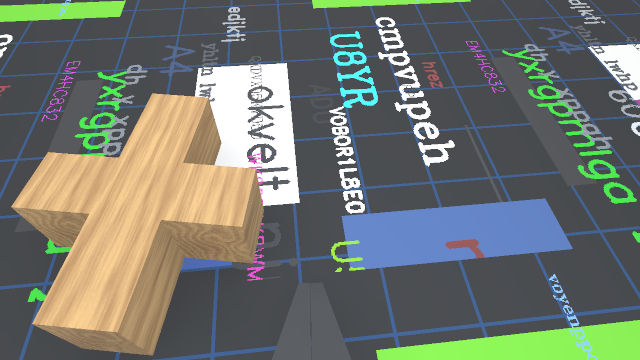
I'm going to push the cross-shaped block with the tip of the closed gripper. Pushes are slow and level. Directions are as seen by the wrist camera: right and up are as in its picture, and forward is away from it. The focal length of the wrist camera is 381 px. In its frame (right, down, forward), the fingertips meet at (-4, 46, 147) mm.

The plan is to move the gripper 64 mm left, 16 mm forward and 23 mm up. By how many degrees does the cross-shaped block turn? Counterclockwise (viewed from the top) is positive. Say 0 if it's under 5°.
0
